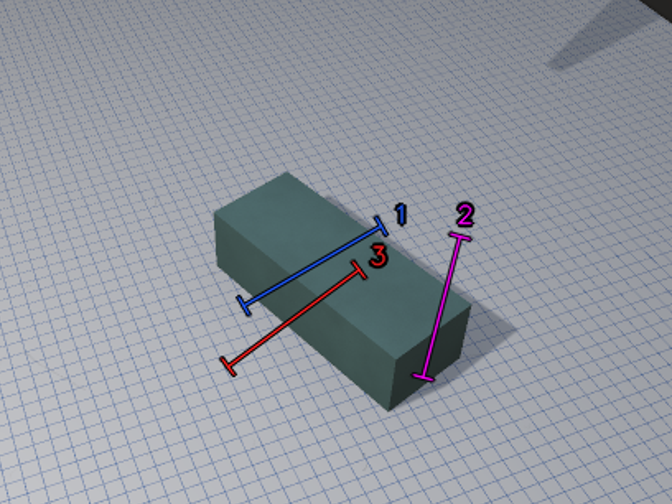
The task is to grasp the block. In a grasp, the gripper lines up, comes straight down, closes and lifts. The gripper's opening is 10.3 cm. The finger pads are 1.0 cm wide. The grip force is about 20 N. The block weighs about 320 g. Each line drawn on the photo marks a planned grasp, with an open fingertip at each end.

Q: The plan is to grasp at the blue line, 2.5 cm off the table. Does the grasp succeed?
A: Yes
